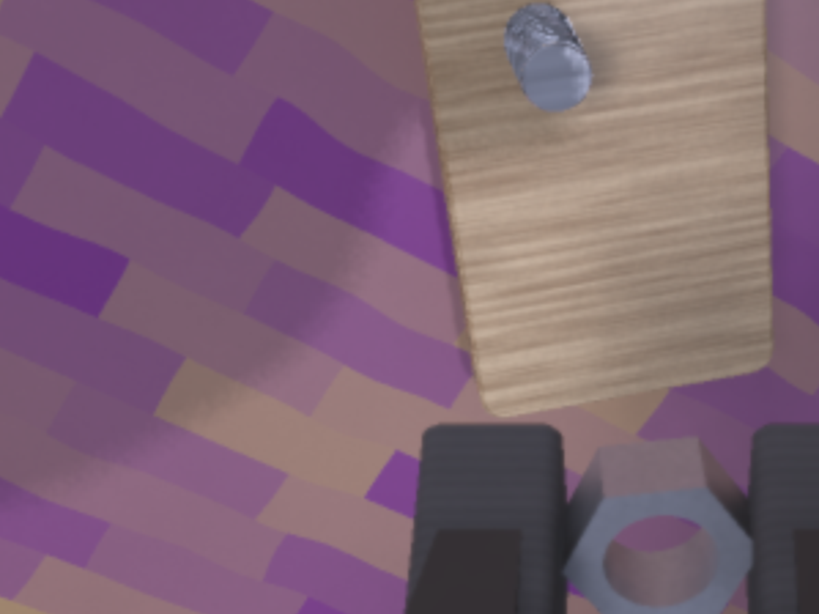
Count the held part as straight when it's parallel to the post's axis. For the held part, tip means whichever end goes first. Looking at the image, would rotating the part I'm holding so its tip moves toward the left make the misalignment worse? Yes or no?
No

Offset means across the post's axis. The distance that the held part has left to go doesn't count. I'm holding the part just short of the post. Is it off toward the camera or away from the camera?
It's off away from the camera.

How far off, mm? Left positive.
7.0 mm
